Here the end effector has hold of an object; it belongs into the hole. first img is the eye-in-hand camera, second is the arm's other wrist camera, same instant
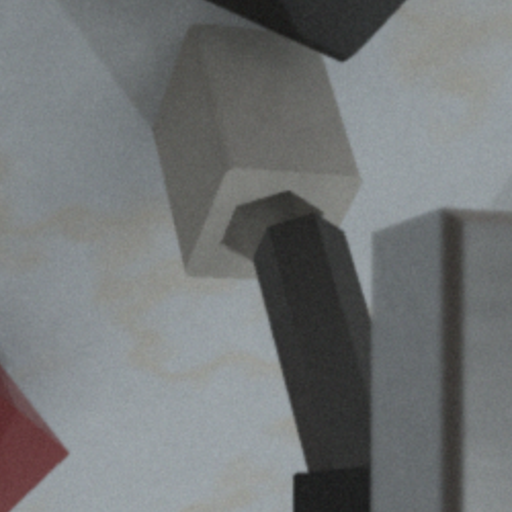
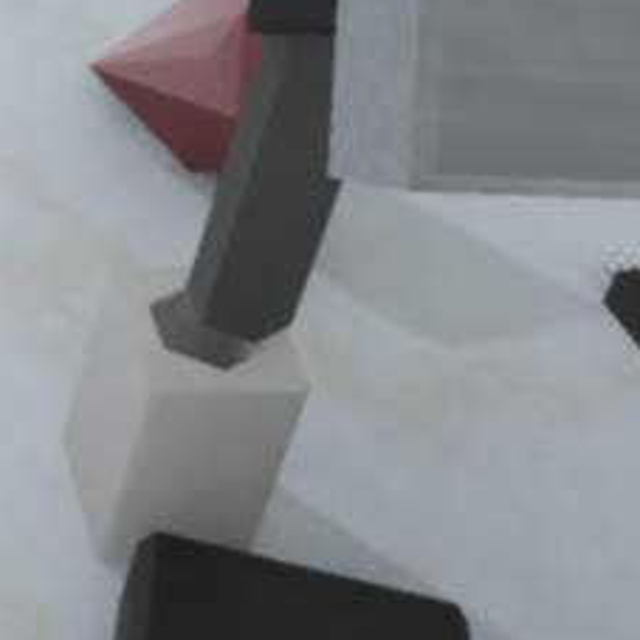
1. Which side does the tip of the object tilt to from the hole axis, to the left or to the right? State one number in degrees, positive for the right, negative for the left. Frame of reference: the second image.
0
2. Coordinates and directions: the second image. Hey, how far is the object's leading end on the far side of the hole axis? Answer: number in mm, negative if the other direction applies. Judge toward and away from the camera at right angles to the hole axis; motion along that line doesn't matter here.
-4.8
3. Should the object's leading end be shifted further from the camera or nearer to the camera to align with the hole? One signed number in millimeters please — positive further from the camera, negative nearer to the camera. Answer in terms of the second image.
+4.8
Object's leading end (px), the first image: [298, 245]
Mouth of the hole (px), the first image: [271, 228]
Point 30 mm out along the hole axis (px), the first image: [321, 411]
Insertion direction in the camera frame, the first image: [-0.18, -0.84, 0.52]
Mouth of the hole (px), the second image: [207, 326]
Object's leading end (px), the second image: [238, 306]
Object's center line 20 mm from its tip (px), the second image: [288, 158]
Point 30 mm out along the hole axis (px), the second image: [278, 109]
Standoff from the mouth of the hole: 7.8 mm
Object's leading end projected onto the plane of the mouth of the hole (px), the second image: [220, 359]
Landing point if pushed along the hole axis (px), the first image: [285, 199]
